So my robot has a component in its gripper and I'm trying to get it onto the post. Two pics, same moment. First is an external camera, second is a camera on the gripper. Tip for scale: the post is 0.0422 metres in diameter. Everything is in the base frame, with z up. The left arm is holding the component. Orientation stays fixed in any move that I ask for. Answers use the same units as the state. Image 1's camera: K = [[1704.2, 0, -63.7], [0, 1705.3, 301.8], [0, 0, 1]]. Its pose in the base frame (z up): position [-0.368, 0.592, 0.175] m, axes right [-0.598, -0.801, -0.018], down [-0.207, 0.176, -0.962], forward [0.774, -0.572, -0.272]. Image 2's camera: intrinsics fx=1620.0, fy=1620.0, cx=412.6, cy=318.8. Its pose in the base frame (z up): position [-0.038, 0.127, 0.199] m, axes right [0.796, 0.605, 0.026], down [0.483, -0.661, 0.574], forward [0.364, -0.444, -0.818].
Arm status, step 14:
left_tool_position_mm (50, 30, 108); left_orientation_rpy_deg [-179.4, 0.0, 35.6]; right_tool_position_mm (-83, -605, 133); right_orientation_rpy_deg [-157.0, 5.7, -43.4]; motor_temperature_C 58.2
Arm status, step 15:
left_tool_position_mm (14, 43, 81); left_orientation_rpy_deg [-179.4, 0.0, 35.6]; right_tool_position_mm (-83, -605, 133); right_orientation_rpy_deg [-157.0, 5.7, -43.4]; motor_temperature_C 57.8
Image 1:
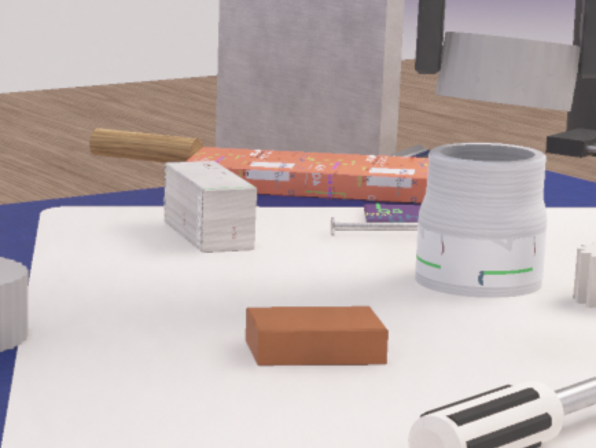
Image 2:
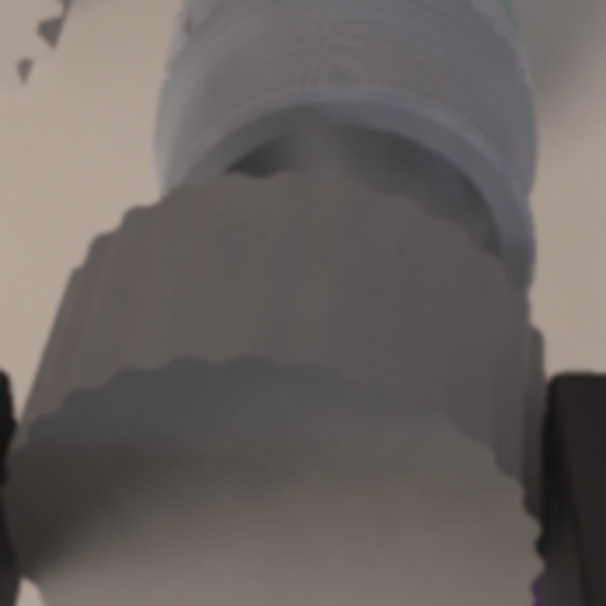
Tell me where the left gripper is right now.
(14, 43, 81)

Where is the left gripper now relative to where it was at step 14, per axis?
(-36, 13, -27)

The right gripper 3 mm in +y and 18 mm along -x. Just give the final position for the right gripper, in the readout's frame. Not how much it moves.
(-101, -602, 133)

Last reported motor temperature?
57.8 C

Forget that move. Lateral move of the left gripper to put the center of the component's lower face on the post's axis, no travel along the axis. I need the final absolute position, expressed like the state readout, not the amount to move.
(18, 45, 81)
